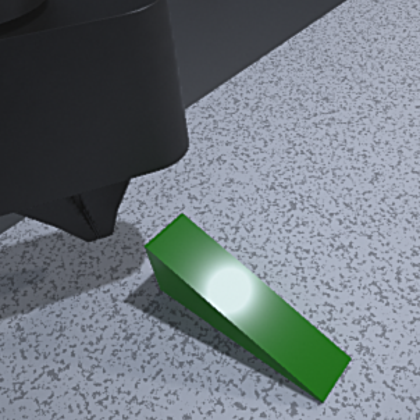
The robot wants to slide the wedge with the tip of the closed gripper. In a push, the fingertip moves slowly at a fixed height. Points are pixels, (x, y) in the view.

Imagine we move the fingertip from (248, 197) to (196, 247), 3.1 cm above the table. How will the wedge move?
It slides, and turns counterclockwise by about 15° (seen from above).
